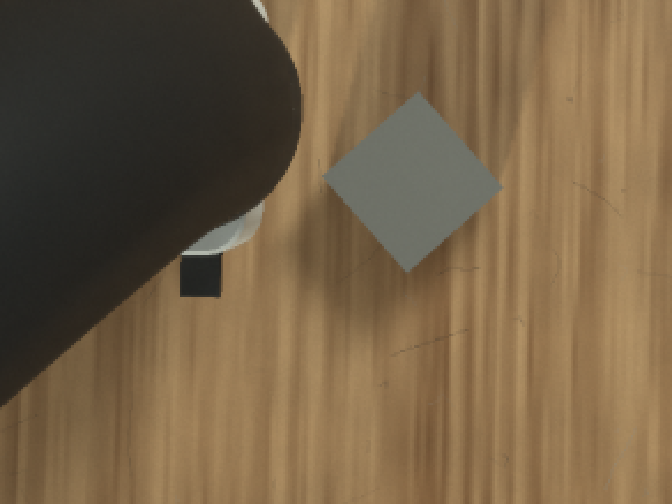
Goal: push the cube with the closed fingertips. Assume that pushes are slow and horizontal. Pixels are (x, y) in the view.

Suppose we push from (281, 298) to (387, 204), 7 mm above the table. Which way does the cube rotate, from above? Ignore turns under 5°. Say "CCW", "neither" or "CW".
neither
